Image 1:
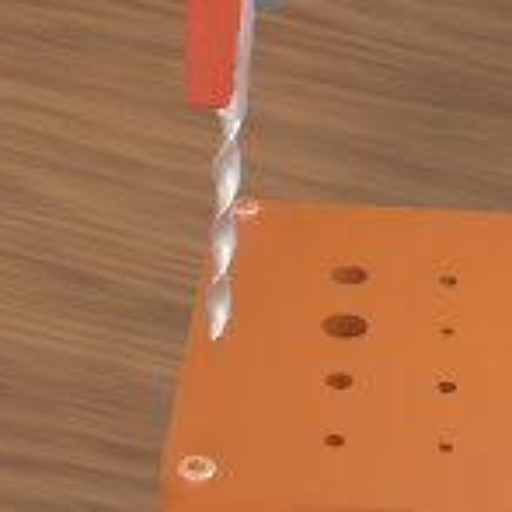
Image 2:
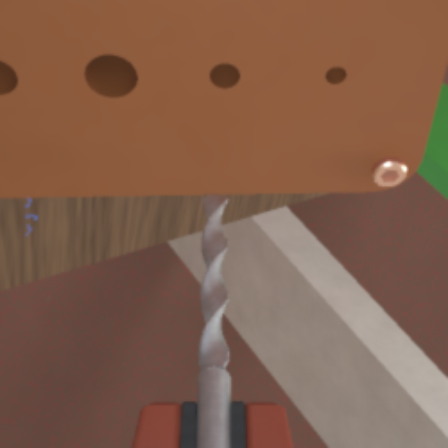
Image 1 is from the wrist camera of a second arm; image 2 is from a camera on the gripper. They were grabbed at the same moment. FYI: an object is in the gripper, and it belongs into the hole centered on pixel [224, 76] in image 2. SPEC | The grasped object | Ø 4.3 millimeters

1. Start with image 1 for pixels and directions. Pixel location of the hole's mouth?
[339, 380]

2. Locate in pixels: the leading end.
[214, 333]

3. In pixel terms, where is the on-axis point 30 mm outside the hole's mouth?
[347, 203]

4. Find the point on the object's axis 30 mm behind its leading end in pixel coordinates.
[228, 149]

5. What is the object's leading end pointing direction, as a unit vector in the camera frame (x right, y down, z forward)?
[-0.09, 0.77, 0.64]

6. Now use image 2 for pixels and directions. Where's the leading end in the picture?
[215, 199]

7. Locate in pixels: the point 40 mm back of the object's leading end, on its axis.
[213, 406]

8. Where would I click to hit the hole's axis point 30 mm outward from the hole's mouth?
[232, 224]

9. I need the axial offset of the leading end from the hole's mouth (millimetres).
6.2 mm

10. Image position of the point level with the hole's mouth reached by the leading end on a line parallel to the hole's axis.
[214, 172]

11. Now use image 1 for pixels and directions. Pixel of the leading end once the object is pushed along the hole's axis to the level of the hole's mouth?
[214, 368]

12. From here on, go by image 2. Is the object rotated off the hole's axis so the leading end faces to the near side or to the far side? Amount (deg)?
Far side, 4°

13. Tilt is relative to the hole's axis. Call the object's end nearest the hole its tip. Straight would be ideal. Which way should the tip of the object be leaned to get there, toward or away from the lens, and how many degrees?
Toward the lens, 4°

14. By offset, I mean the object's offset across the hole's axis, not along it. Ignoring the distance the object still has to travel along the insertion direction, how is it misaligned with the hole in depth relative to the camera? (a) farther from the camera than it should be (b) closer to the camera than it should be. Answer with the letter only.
a

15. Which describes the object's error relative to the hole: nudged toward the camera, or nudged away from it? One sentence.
It's nudged away from the camera.

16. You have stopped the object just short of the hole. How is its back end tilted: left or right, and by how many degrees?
Left, 2°
